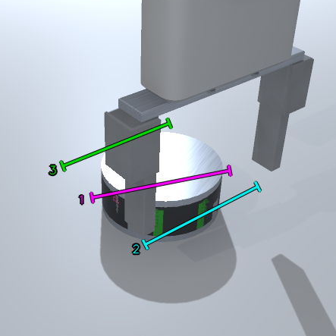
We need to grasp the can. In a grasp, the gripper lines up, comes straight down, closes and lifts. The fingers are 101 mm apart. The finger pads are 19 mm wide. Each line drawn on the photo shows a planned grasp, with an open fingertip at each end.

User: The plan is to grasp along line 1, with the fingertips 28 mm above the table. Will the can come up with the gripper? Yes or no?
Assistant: Yes
